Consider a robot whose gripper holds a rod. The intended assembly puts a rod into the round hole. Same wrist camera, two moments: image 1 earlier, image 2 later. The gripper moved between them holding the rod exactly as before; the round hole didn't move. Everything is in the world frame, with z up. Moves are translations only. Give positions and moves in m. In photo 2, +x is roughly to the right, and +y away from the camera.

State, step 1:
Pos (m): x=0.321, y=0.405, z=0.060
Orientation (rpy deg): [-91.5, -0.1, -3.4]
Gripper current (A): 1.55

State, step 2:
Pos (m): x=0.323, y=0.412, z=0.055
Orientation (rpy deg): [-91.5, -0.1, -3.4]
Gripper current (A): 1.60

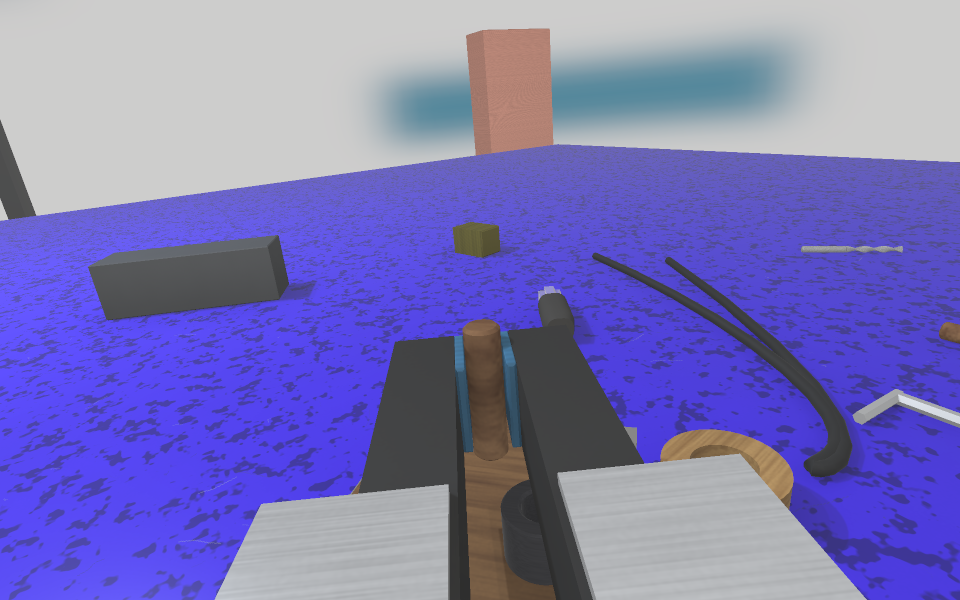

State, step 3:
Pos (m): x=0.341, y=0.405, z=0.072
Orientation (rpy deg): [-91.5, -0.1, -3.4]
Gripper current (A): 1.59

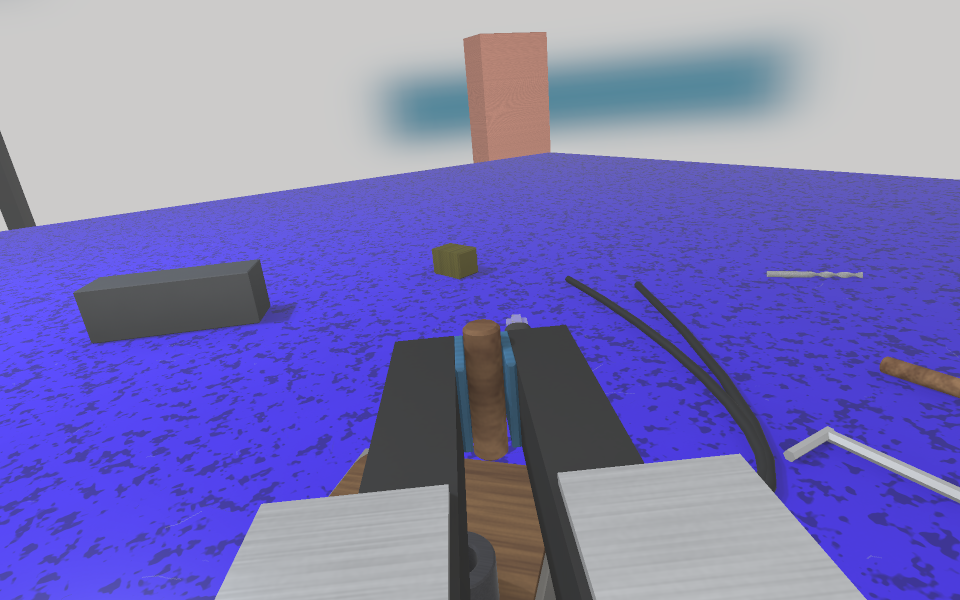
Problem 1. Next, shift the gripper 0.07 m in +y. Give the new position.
x=0.341, y=0.475, z=0.072
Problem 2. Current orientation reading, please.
[-91.5, -0.1, -3.4]
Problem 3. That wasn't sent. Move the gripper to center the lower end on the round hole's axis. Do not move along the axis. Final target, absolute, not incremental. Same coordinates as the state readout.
x=0.331, y=0.396, z=0.072
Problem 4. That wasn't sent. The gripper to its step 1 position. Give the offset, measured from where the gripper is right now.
x=-0.020, y=0.000, z=-0.012
